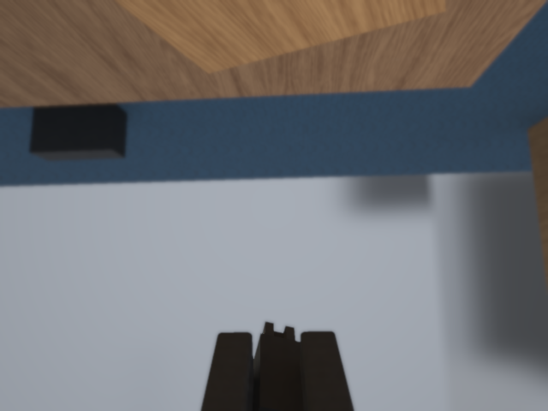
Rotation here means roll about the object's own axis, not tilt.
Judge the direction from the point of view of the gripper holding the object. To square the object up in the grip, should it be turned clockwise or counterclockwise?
Counterclockwise
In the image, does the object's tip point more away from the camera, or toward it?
Away
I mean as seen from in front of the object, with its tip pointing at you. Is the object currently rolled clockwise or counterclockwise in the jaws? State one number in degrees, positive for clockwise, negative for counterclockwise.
-14.3
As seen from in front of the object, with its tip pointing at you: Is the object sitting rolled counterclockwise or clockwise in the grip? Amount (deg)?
Counterclockwise, 14.3 deg
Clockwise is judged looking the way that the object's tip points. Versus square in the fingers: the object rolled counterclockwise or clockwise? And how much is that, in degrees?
Clockwise, 14.3 deg
